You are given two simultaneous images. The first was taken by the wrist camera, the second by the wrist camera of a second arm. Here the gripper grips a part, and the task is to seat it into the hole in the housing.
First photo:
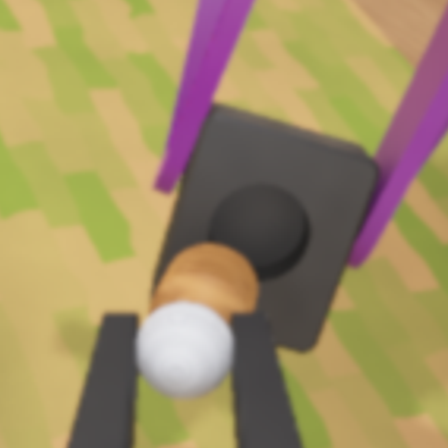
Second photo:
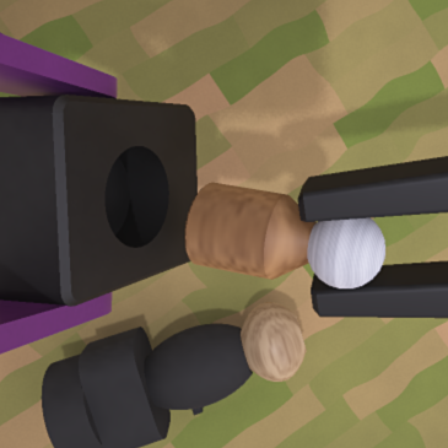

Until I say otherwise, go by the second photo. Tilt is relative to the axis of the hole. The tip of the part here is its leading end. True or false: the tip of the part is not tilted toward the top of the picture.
False

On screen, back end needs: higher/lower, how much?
Higher, 8°

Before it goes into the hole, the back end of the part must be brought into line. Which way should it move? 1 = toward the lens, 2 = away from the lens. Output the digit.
1

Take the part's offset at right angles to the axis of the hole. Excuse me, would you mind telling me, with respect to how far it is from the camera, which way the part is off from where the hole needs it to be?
Too far from the camera

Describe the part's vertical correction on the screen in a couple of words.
Move it up
